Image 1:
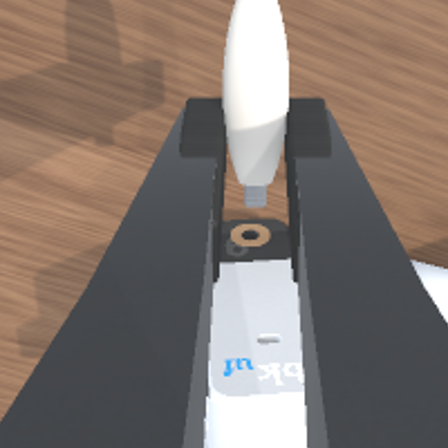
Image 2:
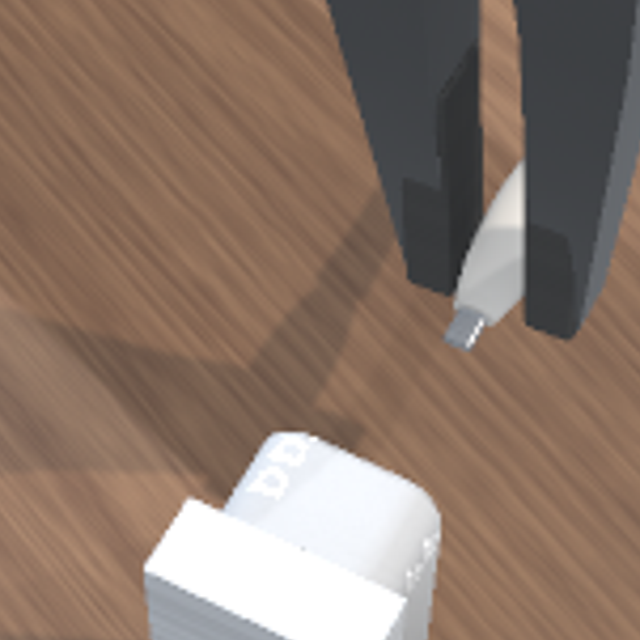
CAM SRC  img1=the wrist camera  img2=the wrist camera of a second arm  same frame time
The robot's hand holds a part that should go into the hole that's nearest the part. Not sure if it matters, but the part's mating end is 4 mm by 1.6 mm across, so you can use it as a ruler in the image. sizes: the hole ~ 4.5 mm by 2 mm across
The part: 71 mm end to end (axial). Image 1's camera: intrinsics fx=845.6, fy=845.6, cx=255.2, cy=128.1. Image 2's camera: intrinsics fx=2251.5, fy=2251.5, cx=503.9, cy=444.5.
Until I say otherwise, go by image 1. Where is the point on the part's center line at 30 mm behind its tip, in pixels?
[256, 54]
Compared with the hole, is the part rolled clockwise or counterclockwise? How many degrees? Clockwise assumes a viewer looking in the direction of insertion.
Unclear from this view: somewhere between 26° clockwise and 11° counterclockwise. I'd look again from closer, or from another side.
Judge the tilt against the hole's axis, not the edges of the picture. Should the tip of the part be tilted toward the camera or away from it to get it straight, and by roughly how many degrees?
Toward the camera, 2°
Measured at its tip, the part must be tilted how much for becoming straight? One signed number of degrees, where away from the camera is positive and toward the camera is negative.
-2°
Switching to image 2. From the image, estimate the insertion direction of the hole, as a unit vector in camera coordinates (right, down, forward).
[-0.43, 0.76, -0.49]
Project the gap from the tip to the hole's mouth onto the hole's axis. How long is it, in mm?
30.0 mm
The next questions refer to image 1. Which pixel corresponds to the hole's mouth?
[268, 338]
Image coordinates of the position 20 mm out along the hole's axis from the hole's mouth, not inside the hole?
[269, 256]
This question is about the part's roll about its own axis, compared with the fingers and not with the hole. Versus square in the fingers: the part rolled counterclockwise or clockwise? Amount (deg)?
Can't tell exactly from this view: probably between 30° clockwise and 7° counterclockwise. I'd look again from closer, or from another side.
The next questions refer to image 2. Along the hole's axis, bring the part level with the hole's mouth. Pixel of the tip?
[350, 523]
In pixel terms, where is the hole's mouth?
[368, 522]
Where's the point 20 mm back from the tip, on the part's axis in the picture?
[522, 231]
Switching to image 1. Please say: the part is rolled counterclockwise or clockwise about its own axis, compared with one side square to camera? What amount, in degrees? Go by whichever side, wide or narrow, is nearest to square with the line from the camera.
Hard to tell from this view: probably between 20° clockwise and 17° counterclockwise. I'd look again from closer, or from another side.
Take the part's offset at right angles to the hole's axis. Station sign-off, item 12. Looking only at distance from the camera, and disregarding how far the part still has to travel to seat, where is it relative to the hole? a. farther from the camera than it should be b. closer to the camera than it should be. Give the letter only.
a
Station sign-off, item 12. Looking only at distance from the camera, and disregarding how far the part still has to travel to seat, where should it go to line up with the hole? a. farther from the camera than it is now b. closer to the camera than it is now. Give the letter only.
b
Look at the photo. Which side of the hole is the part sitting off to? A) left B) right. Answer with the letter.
A
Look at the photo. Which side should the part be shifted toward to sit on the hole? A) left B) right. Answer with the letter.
B
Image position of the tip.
[255, 204]
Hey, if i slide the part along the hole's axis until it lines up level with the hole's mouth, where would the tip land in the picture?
[255, 331]
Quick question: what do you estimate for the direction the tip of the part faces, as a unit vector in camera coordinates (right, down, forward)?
[0.00, 0.87, 0.50]
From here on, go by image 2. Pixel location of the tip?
[456, 344]
